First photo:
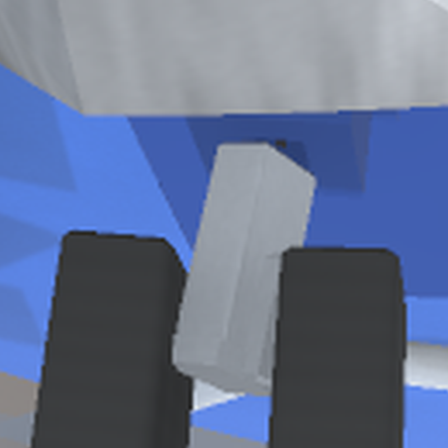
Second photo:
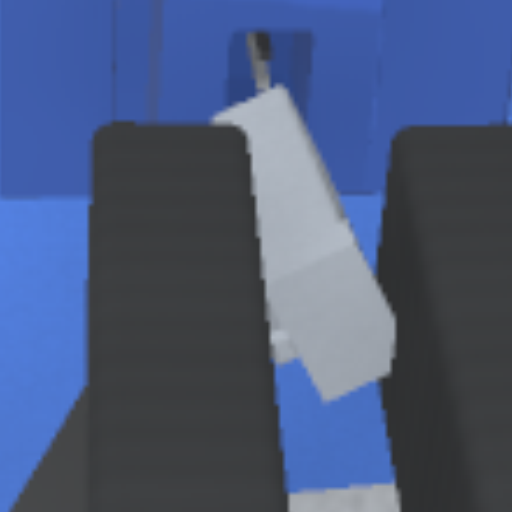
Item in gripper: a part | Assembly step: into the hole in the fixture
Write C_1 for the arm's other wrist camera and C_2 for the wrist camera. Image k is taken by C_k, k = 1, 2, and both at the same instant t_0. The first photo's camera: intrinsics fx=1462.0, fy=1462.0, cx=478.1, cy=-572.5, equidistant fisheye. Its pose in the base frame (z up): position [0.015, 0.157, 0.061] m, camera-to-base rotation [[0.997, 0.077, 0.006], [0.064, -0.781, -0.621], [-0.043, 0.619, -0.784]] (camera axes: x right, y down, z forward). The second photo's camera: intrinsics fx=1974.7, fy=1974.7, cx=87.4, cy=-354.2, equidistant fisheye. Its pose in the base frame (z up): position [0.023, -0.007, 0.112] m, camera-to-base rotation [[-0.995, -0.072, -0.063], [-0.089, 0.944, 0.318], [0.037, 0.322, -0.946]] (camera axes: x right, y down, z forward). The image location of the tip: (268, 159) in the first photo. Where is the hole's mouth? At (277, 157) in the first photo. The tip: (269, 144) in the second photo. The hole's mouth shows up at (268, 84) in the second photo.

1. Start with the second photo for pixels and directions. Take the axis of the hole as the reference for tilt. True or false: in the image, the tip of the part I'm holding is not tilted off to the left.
False
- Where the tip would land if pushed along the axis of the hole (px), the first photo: (270, 141)
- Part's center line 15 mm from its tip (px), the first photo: (227, 347)
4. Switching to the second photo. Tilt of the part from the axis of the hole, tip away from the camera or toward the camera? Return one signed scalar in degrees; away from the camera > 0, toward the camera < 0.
1
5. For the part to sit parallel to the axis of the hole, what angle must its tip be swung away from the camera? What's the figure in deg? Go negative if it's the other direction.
-1
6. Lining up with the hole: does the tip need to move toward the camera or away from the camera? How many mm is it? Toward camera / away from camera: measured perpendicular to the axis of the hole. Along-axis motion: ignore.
Toward, 3.0 mm
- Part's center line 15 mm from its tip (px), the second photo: (328, 296)
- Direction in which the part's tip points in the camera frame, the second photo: [-0.12, -0.29, 0.95]
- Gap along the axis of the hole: 1.5 mm
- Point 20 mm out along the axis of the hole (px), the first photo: (245, 404)
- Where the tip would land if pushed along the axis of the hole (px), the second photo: (266, 130)
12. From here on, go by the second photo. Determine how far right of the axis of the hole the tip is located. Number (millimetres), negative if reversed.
-0.6
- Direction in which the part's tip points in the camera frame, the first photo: [0.12, -0.64, 0.76]
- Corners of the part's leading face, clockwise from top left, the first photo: (216, 141), (267, 140), (319, 176), (269, 177)
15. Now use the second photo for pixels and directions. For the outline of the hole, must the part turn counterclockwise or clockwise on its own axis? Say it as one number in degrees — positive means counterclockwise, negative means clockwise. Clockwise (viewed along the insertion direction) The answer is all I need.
-27
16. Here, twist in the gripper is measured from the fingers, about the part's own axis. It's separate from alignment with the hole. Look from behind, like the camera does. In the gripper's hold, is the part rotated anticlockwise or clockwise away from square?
It's rotated anticlockwise by 27 degrees.
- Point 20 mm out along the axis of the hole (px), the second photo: (316, 300)
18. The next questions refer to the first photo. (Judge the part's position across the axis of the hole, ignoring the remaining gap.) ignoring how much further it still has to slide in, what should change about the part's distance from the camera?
make it farther
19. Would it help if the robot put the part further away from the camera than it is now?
Yes
